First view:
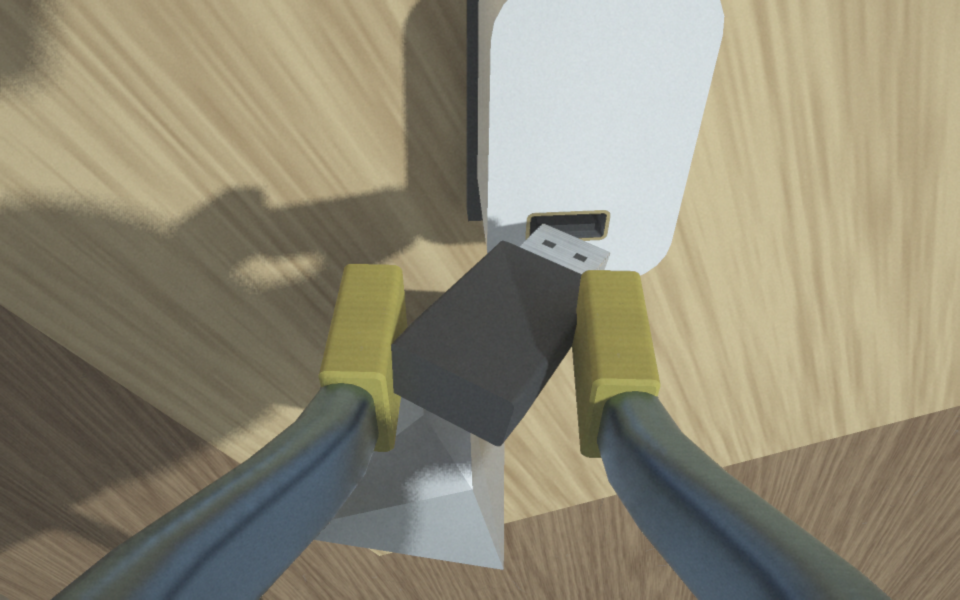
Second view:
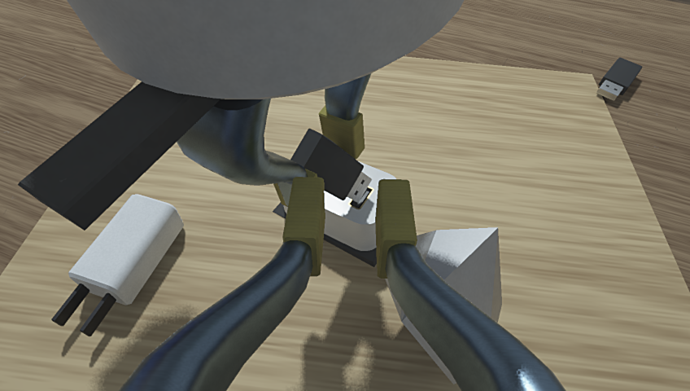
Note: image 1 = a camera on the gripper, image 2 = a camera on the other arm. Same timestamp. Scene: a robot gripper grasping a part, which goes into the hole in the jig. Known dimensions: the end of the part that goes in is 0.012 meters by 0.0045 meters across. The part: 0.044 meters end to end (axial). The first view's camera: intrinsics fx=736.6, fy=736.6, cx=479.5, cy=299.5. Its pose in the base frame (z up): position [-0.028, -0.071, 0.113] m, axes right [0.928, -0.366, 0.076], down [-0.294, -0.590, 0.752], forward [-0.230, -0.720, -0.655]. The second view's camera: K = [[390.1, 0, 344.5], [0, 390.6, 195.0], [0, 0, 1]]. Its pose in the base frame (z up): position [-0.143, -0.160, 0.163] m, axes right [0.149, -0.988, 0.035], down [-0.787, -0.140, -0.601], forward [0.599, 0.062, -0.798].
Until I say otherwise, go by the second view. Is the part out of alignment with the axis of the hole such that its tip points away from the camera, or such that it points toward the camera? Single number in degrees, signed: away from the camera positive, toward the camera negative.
21

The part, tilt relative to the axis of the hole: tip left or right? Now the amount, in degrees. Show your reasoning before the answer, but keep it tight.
Tip at (361, 189)
30 mm back along its center line: (325, 165)
If it were straight, that would be at (361, 137)
The difference has a component of 36.4 px left
At about 2.69 px/mm, that's 36.4 / 2.69 = 13.5 mm
Its rear end leans asin(13.5 / 30) = 27° that way, so its tip points right
Final answer: Right, 27 degrees

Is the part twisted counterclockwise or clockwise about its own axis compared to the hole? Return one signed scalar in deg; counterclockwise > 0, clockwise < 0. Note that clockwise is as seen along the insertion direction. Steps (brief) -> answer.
Across its tip, its midline runs from (354, 201) to (368, 177)
Matched to the hole, that would run from (356, 202) to (366, 176)
So it's rolled about 10° clockwise
Final answer: -10

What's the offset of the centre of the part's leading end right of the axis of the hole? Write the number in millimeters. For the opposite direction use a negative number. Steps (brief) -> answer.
Tip at (361, 189), hole at (361, 196)
Gap along the axis ≈ 5.3 mm
Pushed straight in, it lands at (361, 197)
Its miss has a component of 0.5 px right
Scale that way ≈ 2.26 px/mm
Offset = 0.5 / 2.26 = 0.2 mm
Final answer: 0.2

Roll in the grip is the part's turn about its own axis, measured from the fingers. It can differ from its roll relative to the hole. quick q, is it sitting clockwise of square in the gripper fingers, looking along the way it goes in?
yes
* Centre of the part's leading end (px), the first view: (572, 248)
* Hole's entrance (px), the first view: (567, 226)
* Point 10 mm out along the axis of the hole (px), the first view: (577, 266)
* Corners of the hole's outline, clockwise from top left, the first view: (530, 215), (607, 212), (603, 237), (528, 240)
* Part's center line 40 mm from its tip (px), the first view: (460, 378)
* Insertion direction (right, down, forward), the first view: [-0.08, -0.70, 0.71]
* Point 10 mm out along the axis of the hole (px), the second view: (361, 181)
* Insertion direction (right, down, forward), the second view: [0.03, 0.63, 0.77]
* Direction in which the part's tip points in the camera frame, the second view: [0.49, 0.28, 0.83]
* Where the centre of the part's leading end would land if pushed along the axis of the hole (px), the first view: (567, 228)
